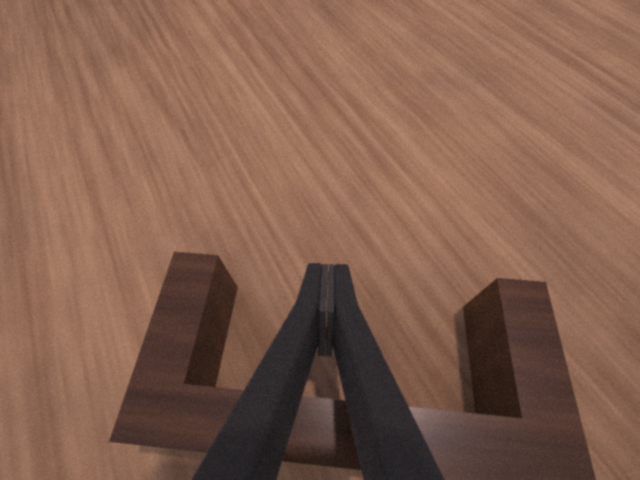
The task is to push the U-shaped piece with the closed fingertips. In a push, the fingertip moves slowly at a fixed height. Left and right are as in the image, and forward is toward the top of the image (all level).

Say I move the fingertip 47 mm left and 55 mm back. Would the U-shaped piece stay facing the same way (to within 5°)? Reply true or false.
false
